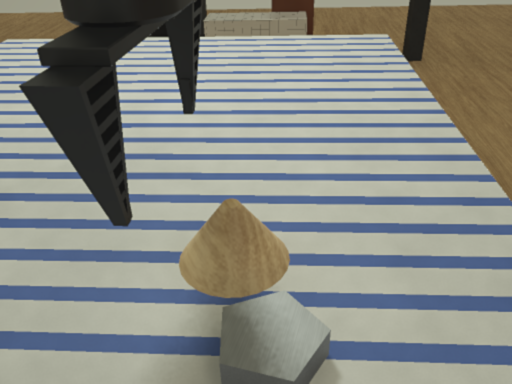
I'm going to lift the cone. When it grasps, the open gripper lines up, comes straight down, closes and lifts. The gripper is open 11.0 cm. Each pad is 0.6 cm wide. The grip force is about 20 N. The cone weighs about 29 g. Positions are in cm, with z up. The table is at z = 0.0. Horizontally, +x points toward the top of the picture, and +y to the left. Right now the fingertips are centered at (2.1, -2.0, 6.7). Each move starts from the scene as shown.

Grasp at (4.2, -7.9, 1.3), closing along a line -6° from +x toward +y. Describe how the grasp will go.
A finger catches its edge, and pushes it aside.

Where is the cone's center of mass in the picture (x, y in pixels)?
(233, 243)

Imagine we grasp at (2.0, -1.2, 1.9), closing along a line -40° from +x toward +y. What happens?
The fingers miss it, and close on air.
